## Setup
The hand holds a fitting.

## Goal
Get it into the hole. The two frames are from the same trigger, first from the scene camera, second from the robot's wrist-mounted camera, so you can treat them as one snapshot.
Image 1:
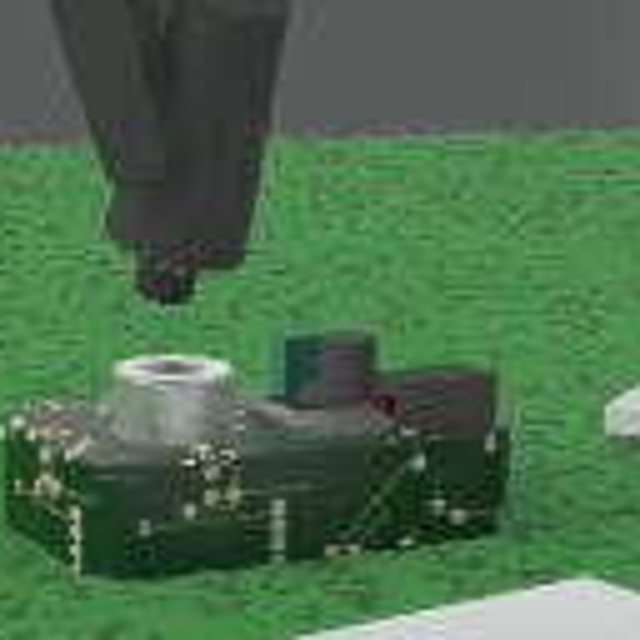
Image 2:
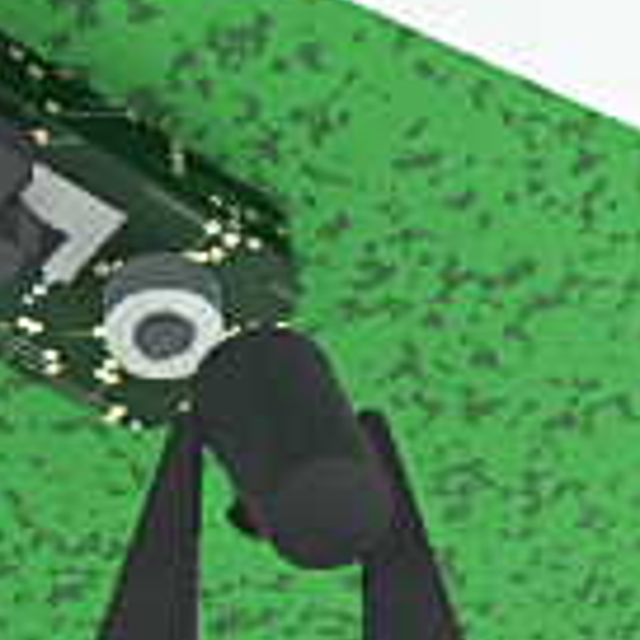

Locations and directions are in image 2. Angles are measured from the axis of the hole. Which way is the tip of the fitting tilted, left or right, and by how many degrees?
Left, 8 degrees

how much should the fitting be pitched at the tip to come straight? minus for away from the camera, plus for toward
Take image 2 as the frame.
+18°

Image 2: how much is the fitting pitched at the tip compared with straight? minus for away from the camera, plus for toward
-18°

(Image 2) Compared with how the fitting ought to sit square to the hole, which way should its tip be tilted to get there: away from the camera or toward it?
Toward it

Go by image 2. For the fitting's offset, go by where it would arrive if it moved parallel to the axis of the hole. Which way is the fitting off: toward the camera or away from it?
Toward the camera, 2.3 mm.

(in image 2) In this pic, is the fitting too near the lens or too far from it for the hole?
Too near

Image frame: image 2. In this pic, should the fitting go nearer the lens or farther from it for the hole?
Farther

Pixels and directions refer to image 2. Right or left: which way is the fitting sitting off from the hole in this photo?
right
